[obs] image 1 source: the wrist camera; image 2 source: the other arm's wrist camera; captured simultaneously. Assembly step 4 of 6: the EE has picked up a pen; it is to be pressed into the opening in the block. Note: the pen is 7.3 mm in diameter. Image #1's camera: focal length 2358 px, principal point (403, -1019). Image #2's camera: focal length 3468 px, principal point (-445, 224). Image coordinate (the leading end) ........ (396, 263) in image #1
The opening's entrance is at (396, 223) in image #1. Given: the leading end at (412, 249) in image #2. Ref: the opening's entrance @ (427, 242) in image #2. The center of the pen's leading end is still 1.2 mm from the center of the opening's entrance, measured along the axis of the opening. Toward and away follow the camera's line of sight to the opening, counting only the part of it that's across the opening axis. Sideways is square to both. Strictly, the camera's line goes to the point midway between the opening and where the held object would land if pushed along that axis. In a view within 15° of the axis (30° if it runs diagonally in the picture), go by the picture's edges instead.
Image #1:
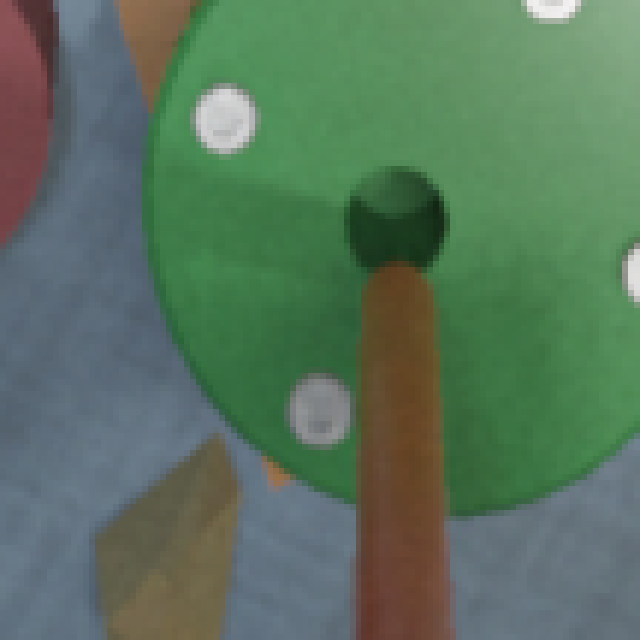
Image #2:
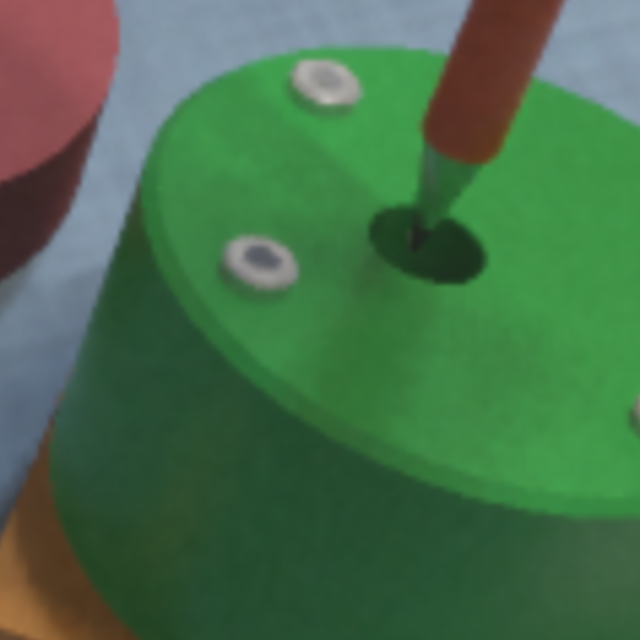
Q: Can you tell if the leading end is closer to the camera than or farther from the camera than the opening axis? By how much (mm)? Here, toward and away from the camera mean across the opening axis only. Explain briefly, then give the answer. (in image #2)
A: Image #2: leading end at (412, 249), opening at (427, 242)
Image #1: leading end at (396, 263), opening at (396, 223)
Let g be the gap along the axis, d the offset away from image #2's camera, and s the offset to the right in image #2
s ≈ -1.0 mm
In image #2 it looks -1.0 mm out along the axis: 0.81 g + 0.58 d = -1.0
In image #1 it looks 3.7 mm out along the axis: 0.26 g - 0.93 d - 0.26 s = 3.7
Solving: g = 1.2 mm, d = -3.4 mm
Answer: Closer, 3.4 mm
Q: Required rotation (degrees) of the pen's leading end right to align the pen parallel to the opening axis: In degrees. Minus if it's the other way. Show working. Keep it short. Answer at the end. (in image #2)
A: Leading end at (412, 249)
20 mm back along its center line: (487, 73)
If it were straight, that would be at (487, 73)
The difference has a component of 0.0 px left
At about 11.98 px/mm, that's 0.0 / 11.98 = 0.0 mm
Its rear end leans asin(0.0 / 20) = 0° that way
Answer: 0
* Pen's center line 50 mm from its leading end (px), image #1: (400, 448)
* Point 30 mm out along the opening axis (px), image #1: (397, 318)
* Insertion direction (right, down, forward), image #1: [-0.01, 0.22, 0.98]
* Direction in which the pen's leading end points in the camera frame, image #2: [-0.16, 0.75, 0.64]
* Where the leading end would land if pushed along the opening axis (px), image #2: (408, 259)
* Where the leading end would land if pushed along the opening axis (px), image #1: (396, 259)
